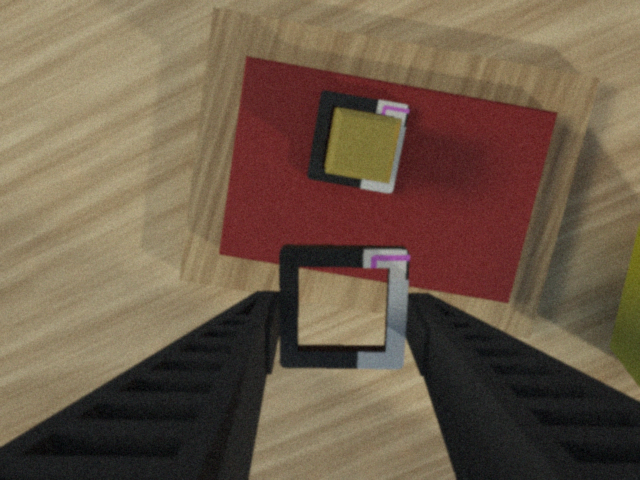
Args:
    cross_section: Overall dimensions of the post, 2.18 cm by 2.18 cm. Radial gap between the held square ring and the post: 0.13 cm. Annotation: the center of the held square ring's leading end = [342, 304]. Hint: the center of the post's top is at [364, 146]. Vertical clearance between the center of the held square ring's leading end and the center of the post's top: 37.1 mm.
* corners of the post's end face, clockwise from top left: [342, 114], [395, 123], [385, 177], [332, 168]
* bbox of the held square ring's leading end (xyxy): [280, 243, 407, 361]
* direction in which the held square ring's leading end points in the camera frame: [0.00, -0.24, 0.97]
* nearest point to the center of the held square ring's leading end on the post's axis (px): [374, 152]
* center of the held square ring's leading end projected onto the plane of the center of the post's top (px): [338, 269]
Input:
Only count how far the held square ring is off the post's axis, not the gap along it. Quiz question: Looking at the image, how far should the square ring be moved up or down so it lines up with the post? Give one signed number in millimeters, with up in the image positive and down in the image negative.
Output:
+42.1 mm
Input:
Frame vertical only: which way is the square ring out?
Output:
Toward the bottom
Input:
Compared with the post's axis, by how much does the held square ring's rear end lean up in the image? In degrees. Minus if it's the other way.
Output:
-2
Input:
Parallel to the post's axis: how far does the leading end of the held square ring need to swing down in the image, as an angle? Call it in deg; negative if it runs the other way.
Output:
2
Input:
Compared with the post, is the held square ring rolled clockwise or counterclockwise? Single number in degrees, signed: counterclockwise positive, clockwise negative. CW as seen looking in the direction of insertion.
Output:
9
